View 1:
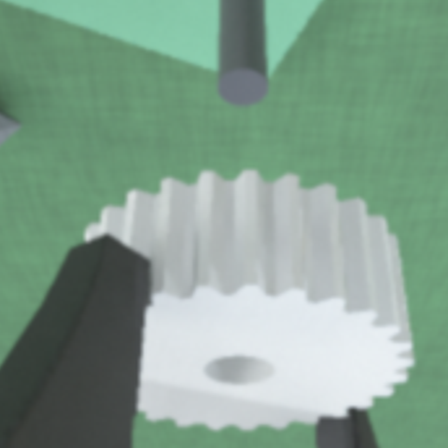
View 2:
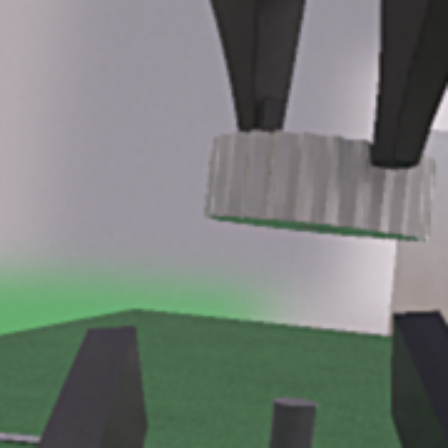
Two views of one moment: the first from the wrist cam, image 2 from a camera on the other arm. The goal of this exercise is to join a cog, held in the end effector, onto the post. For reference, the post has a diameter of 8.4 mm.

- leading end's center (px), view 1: (239, 266)
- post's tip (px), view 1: (243, 88)
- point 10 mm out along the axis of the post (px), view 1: (243, 134)
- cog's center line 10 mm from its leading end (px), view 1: (239, 334)
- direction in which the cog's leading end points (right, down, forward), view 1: [0.00, -0.80, 0.61]
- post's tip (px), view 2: (295, 401)
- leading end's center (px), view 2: (315, 228)
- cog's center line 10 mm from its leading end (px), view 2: (321, 176)
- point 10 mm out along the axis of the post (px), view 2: (300, 350)
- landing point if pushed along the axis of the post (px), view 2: (299, 401)
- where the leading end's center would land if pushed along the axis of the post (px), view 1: (238, 90)
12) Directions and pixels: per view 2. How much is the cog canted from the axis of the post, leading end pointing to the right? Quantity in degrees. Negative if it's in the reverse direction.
-1
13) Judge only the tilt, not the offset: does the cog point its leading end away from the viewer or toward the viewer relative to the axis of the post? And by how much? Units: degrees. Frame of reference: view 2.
toward, 1°
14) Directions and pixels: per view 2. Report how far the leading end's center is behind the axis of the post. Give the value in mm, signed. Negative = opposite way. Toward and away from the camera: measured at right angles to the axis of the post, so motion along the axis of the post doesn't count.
0.5
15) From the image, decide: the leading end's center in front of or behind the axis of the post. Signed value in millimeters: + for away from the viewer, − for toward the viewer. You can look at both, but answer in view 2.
0.5
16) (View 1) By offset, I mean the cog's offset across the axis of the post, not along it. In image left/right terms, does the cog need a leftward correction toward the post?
No
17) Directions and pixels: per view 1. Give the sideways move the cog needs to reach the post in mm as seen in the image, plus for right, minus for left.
+0.7 mm
